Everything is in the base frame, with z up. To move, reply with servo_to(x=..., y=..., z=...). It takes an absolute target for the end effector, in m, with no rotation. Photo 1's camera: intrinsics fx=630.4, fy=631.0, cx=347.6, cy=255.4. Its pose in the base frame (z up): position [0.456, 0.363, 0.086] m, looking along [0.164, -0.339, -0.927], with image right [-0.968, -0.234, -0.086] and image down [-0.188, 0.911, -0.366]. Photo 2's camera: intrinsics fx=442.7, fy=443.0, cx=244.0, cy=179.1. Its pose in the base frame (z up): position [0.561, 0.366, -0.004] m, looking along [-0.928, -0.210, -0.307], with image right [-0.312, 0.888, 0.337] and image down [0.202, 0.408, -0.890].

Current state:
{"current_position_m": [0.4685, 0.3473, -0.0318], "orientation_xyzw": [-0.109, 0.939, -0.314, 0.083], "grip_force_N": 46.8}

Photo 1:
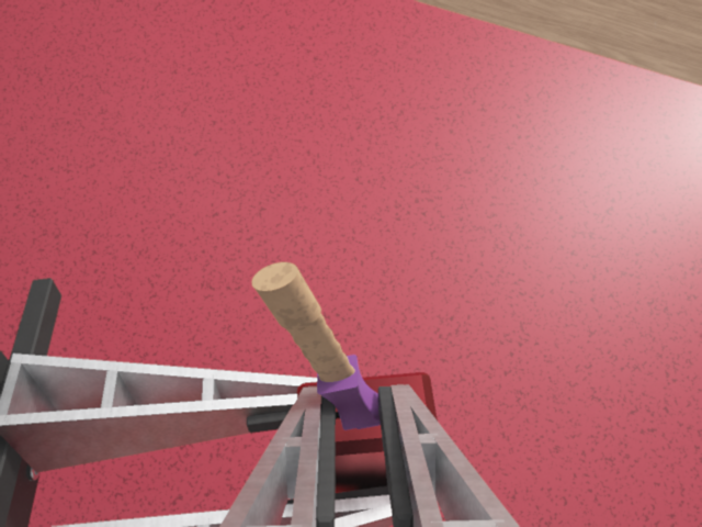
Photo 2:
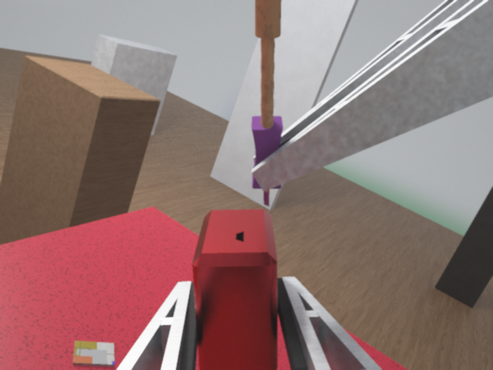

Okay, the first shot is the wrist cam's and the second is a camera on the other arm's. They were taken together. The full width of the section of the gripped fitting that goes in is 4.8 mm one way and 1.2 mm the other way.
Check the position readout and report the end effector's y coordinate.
0.3473 m
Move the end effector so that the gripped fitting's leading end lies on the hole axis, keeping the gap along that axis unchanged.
servo_to(x=0.4752, y=0.3435, z=-0.0338)
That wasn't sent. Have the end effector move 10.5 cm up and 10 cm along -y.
servo_to(x=0.4685, y=0.2473, z=0.0732)
